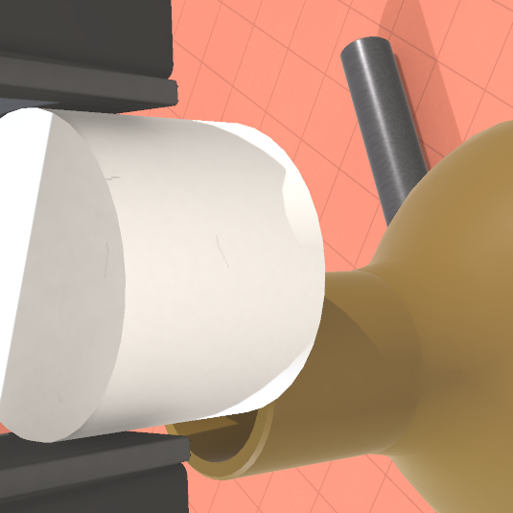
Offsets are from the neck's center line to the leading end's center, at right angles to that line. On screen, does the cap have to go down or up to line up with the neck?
Down
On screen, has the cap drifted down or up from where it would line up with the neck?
Up
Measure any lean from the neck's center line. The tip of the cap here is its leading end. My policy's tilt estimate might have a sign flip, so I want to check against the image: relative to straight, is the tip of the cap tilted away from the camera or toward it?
The tip is tilted away from the camera.
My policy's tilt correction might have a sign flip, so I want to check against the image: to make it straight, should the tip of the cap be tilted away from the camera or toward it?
The tip should be tilted toward the camera.
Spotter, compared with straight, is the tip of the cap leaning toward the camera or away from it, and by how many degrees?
Away from the camera, 3°
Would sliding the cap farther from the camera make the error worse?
No
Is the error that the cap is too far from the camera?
No
